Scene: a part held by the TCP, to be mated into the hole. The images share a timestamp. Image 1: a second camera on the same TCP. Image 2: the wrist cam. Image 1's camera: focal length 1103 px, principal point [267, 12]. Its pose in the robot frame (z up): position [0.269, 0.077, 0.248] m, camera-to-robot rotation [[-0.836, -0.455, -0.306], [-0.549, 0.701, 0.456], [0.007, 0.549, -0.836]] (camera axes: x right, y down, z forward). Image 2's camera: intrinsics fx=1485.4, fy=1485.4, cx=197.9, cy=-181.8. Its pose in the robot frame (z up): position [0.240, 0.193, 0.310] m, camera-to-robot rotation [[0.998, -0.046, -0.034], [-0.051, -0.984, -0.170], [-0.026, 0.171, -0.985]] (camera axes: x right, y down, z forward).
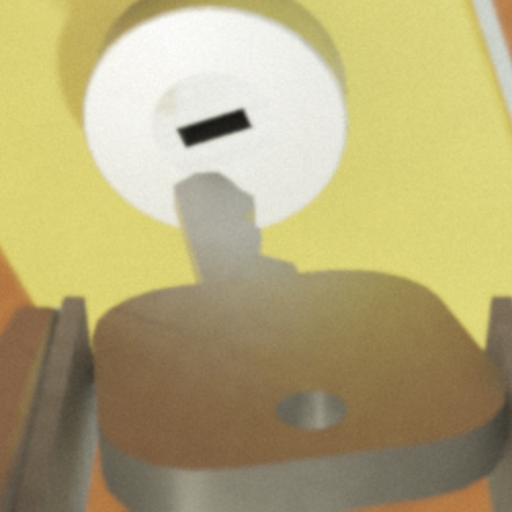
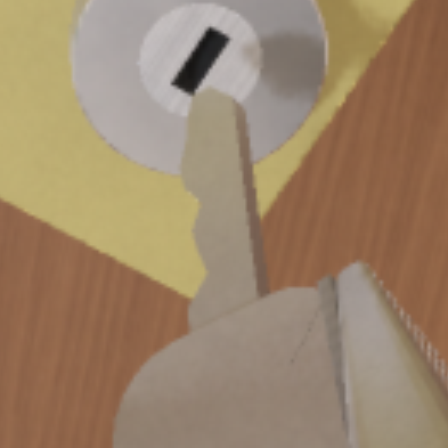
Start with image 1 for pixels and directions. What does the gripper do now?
Tilt the part's rear end 10 degrees left and 19 degrees farther from the camera, pivoting on its tip. Twist it 20 degrees counterclockwise, as seen from its rear end. Then slide it straight in.
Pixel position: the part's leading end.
[207, 182]
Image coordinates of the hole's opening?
[214, 127]
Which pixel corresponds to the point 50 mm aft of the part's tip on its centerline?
[329, 478]
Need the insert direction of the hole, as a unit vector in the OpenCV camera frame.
[0.04, -0.44, 0.90]
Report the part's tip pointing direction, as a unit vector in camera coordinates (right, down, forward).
[-0.18, -0.16, 0.97]
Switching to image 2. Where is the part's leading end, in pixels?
[206, 97]
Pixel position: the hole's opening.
[200, 61]
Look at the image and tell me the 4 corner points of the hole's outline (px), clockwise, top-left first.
[209, 25], [231, 38], [192, 96], [170, 83]
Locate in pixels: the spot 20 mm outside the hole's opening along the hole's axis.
[219, 146]
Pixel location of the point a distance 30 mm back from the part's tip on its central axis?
[234, 356]
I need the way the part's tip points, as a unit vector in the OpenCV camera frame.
[-0.07, -0.57, 0.82]
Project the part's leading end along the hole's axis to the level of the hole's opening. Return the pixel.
[198, 59]
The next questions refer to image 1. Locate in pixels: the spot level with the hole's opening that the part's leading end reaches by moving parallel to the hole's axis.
[215, 129]
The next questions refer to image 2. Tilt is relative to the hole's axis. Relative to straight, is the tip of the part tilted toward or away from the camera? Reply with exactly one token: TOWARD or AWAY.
TOWARD
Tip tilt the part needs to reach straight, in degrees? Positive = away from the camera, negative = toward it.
+21°
